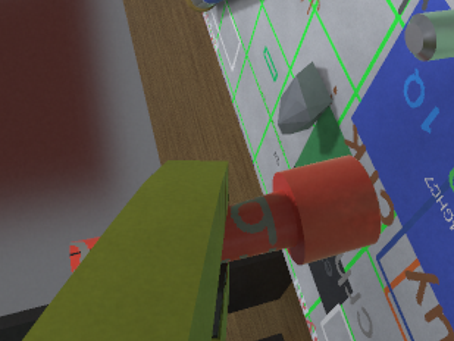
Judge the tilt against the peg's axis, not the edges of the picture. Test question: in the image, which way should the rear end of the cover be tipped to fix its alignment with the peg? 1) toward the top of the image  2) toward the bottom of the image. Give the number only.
1
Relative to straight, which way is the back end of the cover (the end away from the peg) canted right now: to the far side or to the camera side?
Far side
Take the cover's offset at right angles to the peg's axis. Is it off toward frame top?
No
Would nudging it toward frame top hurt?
No
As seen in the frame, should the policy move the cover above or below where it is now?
Above
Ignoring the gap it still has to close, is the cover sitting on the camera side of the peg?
No
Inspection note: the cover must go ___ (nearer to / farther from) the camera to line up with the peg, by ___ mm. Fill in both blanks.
Nearer to, 22.9 mm
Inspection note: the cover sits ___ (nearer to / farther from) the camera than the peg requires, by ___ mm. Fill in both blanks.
Farther from, 22.9 mm
